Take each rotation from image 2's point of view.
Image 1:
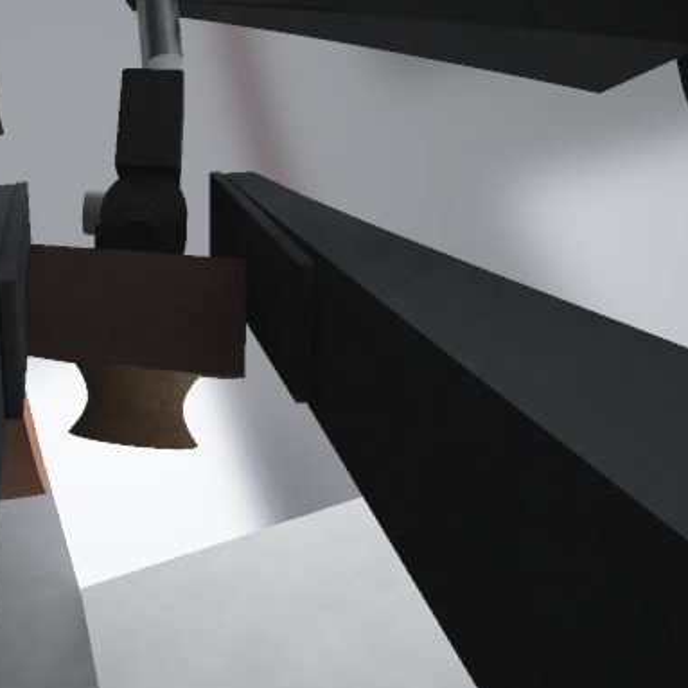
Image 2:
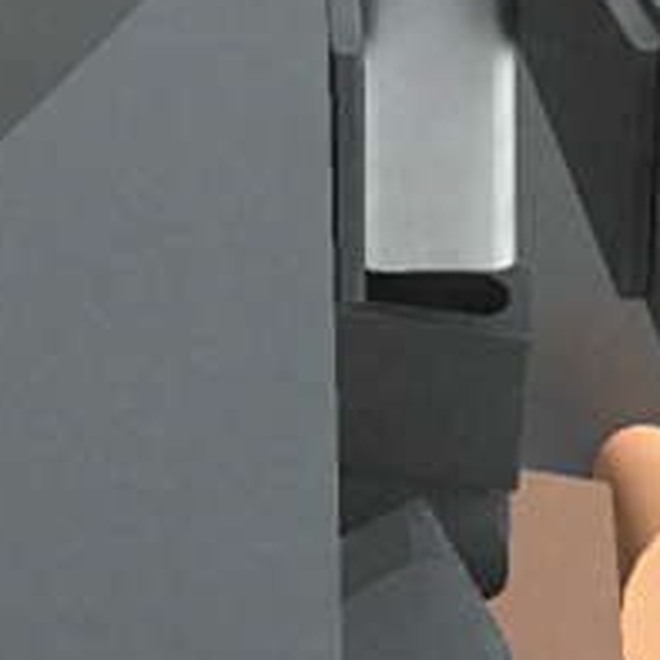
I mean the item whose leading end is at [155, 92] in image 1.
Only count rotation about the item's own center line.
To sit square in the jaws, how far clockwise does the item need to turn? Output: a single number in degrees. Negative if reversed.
-9
